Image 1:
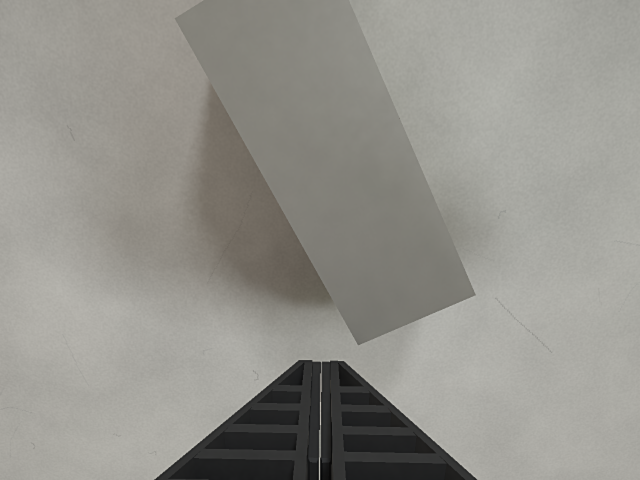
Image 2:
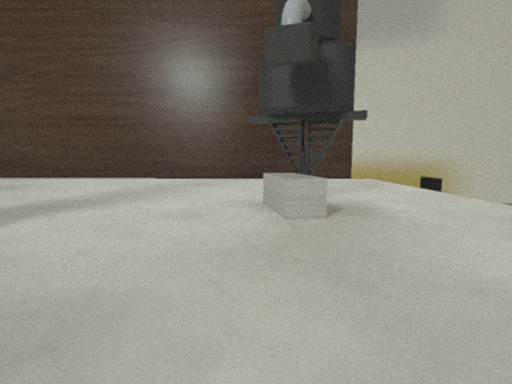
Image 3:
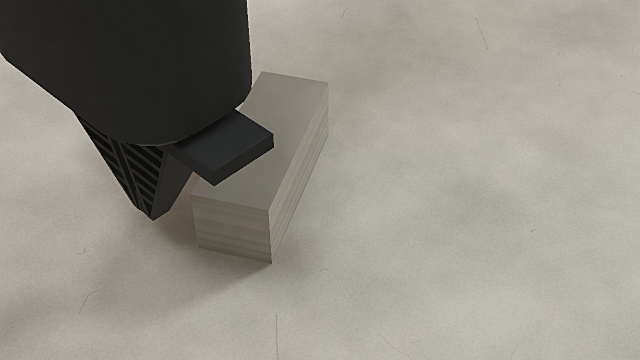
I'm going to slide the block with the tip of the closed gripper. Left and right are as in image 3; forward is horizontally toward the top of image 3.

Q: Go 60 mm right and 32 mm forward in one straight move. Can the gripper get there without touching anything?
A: No
